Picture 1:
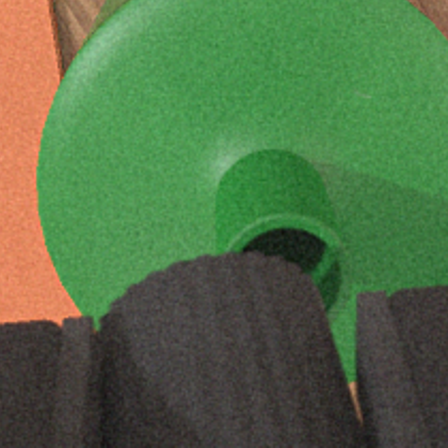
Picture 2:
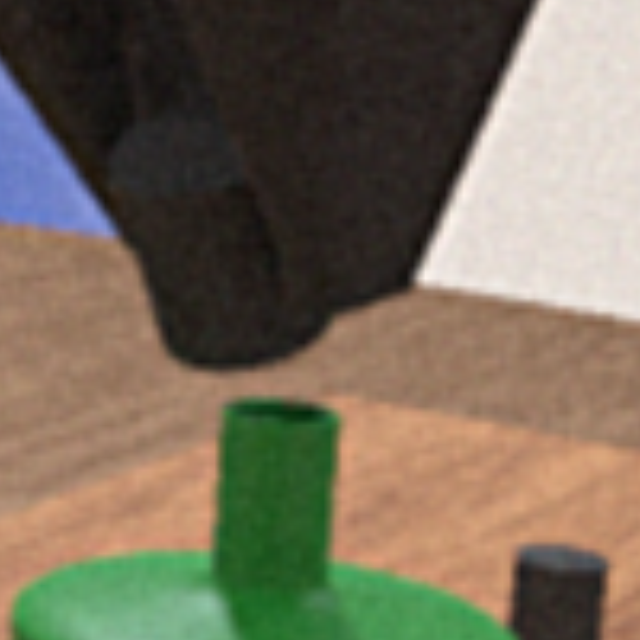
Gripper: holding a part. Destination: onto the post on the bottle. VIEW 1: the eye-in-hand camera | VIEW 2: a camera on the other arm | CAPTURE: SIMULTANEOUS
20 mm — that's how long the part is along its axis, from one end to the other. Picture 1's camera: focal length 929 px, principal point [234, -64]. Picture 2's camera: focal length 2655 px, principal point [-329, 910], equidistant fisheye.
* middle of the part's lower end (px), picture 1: [209, 327]
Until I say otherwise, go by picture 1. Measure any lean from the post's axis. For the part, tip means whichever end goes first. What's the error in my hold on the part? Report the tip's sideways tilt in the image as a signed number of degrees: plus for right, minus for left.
-7°
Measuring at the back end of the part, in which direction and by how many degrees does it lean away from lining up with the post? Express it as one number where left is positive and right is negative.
-7°
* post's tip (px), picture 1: [285, 280]
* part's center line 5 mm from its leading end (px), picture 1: [221, 388]
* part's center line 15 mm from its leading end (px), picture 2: [212, 189]
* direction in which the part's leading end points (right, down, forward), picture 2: [0.35, 0.68, 0.64]
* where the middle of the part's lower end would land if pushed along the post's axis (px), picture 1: [208, 280]
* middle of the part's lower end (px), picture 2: [249, 320]
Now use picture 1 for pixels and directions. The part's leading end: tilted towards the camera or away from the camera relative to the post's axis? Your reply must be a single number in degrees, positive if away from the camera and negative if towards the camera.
-28
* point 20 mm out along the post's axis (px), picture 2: [295, 200]
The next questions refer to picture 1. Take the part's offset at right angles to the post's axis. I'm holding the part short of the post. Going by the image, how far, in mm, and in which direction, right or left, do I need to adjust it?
6.5 mm, right
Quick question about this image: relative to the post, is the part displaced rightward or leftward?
It's displaced leftward.
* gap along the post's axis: 7.4 mm
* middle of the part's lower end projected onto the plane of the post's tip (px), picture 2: [244, 395]
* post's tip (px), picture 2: [281, 410]
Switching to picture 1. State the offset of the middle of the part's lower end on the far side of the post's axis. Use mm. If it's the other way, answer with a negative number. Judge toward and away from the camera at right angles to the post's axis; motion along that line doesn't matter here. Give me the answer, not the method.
-0.7
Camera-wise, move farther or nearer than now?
Farther
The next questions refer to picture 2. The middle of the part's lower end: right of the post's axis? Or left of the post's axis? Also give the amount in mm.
left, 3.7 mm
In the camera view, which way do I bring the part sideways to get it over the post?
To the right
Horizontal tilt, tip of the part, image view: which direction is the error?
Right
